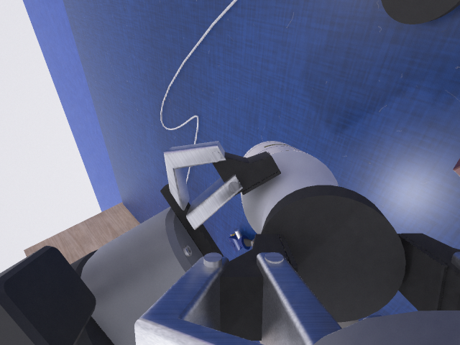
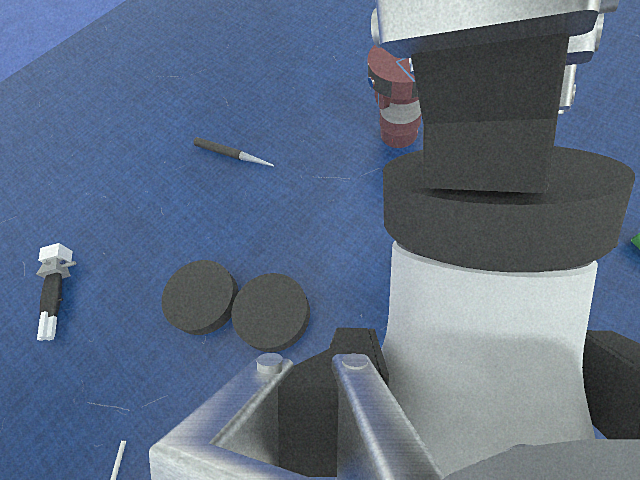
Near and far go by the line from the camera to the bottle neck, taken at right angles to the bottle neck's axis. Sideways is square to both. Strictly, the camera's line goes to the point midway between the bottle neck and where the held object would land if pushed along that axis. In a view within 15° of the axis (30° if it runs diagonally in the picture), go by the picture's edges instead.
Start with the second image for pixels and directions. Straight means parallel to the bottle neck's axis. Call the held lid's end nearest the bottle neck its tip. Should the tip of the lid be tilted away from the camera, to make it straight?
No
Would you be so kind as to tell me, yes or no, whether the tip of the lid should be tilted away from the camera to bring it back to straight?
No
